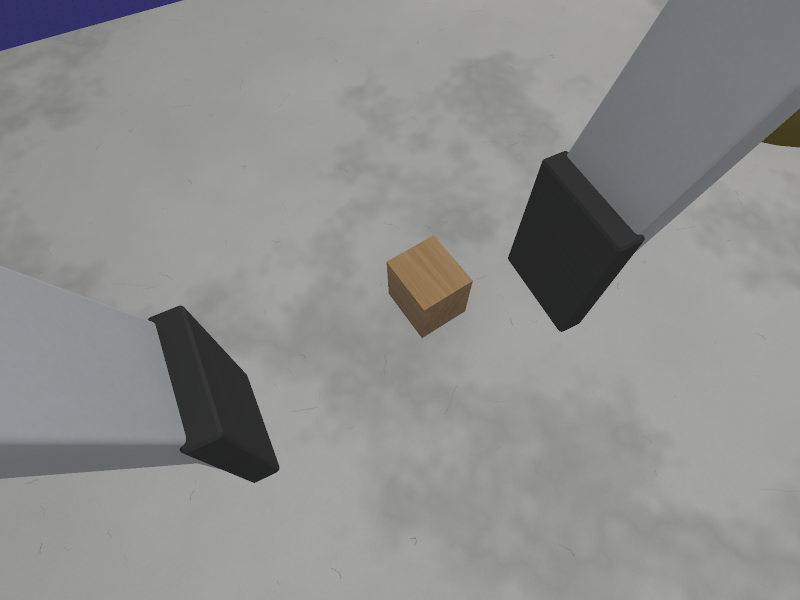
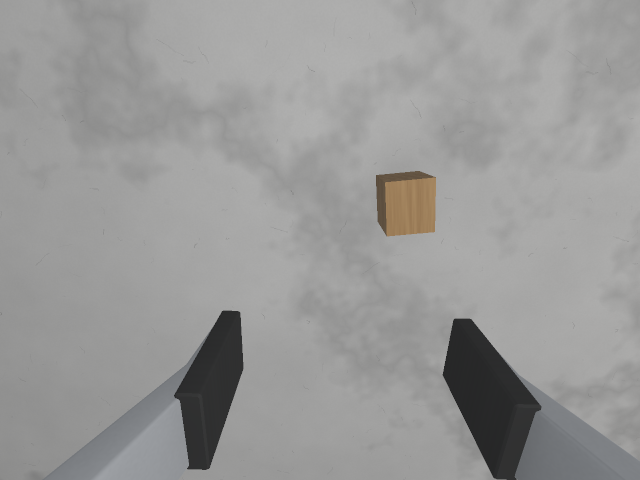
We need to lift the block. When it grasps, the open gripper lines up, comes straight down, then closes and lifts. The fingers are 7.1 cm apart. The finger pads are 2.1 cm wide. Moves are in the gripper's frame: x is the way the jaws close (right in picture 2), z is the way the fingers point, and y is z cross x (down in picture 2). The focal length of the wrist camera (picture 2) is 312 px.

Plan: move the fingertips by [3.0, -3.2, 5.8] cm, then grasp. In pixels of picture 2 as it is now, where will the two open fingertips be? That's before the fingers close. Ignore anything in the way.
[330, 213] and [475, 218]

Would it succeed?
Yes.

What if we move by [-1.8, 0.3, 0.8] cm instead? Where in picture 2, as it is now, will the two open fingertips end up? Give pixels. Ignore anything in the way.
[199, 331] and [388, 337]

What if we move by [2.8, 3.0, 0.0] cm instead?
[321, 409] and [509, 416]

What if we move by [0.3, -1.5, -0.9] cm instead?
[241, 317] and [474, 325]

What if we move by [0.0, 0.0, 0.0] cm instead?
[242, 340] and [447, 347]
